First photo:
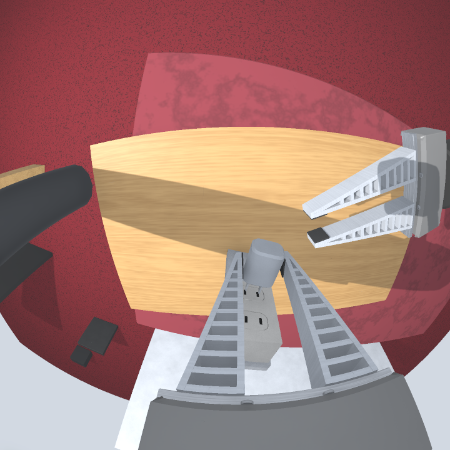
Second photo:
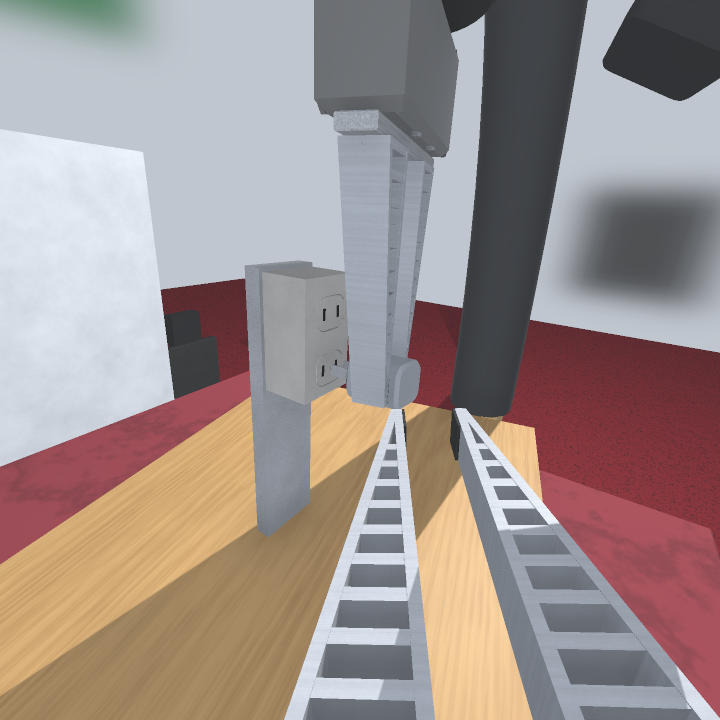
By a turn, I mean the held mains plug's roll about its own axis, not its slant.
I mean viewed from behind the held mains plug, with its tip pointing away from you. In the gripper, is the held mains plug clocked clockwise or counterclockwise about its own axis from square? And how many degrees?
5.7 deg clockwise
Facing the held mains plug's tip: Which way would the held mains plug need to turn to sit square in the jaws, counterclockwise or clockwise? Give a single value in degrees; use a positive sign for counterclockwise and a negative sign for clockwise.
-5.7
